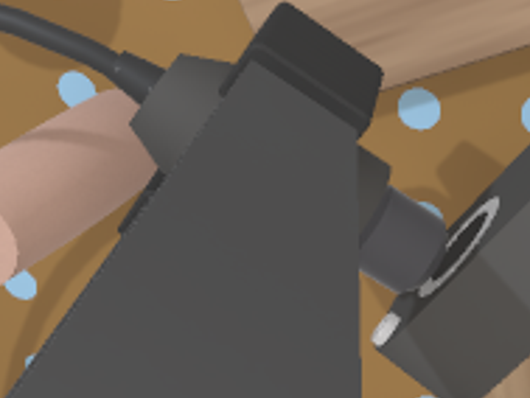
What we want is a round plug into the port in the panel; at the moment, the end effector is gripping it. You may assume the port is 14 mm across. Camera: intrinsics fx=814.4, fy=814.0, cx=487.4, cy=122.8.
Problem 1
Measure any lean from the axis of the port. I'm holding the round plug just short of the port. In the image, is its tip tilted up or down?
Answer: Up
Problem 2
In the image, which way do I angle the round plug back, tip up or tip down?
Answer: Tip down
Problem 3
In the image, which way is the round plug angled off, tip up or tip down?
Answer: Tip up
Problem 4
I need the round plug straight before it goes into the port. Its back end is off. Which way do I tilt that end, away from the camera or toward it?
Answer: Away from the camera.
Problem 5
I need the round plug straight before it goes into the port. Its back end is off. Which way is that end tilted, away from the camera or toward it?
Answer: Toward the camera.
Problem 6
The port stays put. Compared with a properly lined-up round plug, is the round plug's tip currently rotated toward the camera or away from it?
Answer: The tip is rotated 10.2° away from the camera.
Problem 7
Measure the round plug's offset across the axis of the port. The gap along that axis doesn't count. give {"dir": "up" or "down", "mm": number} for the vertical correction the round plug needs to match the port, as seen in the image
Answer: {"dir": "up", "mm": 4.9}
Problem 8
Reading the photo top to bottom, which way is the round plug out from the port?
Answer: Toward the bottom
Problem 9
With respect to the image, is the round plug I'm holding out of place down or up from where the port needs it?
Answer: down
